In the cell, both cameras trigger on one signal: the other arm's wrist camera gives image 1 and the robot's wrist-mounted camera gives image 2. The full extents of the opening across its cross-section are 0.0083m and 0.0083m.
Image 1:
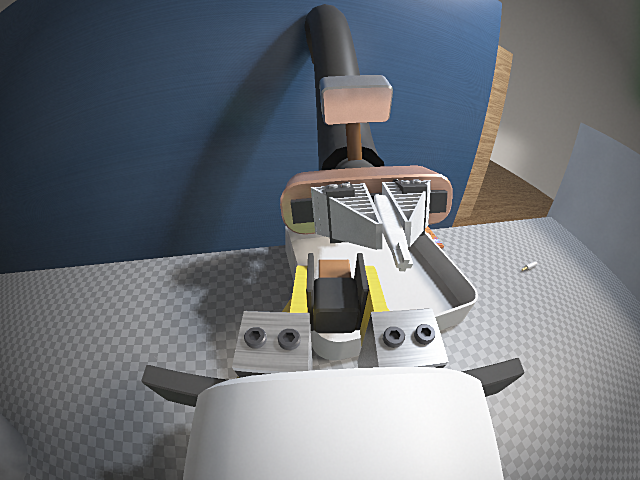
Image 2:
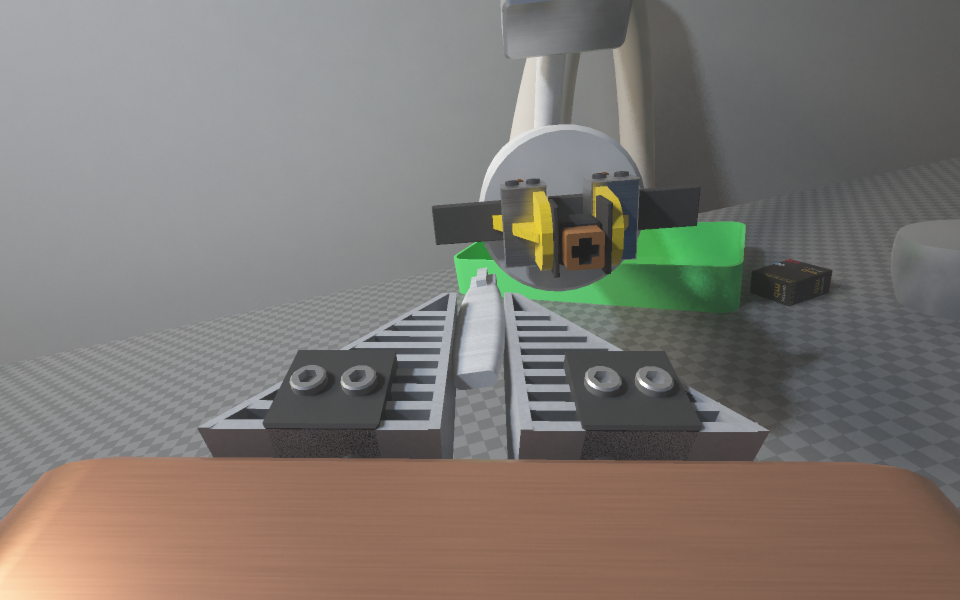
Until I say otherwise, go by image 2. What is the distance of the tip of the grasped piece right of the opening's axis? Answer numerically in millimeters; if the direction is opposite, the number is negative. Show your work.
Leading end at (484, 279), opening at (585, 251)
Gap along the axis ≈ 6.5 mm
Pushed straight in, it lands at (484, 273)
Its miss has a component of 102.6 px left
Scale that way ≈ 3.26 px/mm
Offset = 102.6 / 3.26 = 31.5 mm
Answer: -31.5
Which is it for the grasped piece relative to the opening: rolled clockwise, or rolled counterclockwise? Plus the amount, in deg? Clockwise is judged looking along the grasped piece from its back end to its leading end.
6° counterclockwise
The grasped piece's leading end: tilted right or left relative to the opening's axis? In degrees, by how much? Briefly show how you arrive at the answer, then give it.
Leading end at (484, 279)
50 mm back along its center line: (477, 357)
If it were straight, that would be at (478, 357)
The difference has a component of 0.8 px left
At about 4.98 px/mm, that's 0.8 / 4.98 = 0.2 mm
Its back end leans asin(0.2 / 50) = 0° that way
Answer: 0°
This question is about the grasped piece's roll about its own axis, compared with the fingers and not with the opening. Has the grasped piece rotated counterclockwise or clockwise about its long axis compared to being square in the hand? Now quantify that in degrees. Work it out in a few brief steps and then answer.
Across its leading end, its midline runs from (472, 281) to (496, 277)
Square in the fingers, that would run from (472, 279) to (496, 279)
So it's rolled about 10° counterclockwise
Answer: 10° counterclockwise
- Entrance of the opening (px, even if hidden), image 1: (333, 270)
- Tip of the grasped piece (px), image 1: (404, 266)
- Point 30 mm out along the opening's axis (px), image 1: (330, 224)
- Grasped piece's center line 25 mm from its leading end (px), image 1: (392, 230)
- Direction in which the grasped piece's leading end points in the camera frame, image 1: [0.00, 0.63, -0.78]
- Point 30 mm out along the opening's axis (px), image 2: (608, 282)
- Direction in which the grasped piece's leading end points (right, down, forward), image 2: [0.05, -0.36, 0.93]
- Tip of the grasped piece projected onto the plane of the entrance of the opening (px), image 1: (408, 277)
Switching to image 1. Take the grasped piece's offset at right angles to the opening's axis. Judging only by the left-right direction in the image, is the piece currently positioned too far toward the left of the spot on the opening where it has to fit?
No
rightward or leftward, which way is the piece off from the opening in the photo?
rightward
